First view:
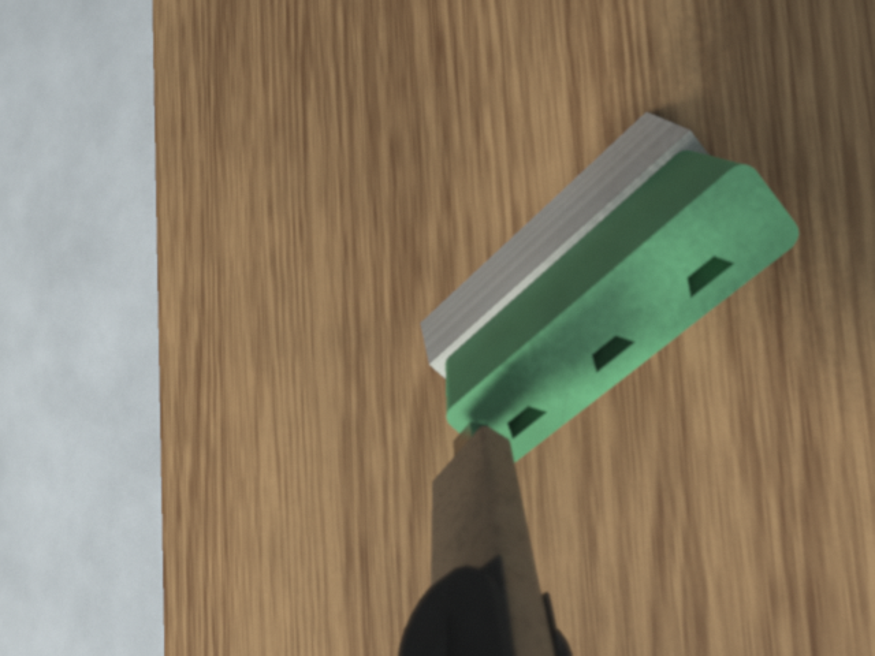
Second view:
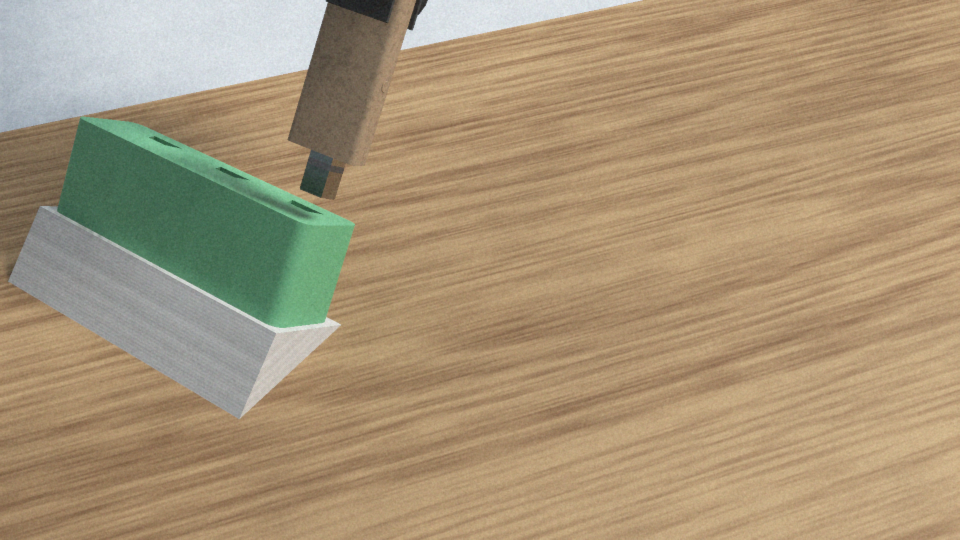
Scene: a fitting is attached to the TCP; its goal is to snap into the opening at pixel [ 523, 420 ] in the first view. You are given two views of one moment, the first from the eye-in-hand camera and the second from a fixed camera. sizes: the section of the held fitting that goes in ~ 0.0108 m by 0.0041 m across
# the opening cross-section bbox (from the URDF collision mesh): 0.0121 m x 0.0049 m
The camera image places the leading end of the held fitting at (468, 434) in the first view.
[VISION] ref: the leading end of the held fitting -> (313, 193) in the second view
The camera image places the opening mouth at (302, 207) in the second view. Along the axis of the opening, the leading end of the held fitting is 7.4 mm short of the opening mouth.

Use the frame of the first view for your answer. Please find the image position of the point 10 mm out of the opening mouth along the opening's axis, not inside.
(529, 442)
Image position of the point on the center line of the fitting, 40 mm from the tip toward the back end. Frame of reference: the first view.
(479, 562)
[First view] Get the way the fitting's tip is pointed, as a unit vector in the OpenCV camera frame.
[0.00, -0.40, 0.92]
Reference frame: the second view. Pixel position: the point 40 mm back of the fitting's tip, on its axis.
(357, 48)
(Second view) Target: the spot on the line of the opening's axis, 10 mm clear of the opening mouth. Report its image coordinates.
(312, 173)
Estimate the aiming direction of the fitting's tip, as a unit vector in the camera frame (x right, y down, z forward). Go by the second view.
[-0.31, 0.93, 0.21]
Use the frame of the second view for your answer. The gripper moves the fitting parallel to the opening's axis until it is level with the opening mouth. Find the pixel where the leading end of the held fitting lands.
(306, 219)
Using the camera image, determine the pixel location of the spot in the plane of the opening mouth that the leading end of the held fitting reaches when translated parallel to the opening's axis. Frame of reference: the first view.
(466, 418)
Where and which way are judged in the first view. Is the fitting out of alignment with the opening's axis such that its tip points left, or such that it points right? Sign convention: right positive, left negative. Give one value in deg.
0
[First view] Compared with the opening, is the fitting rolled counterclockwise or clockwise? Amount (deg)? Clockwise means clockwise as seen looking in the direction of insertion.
Counterclockwise, 9 degrees
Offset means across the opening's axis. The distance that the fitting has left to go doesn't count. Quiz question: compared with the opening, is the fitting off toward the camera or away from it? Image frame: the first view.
Toward it
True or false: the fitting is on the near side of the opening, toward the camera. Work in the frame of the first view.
True
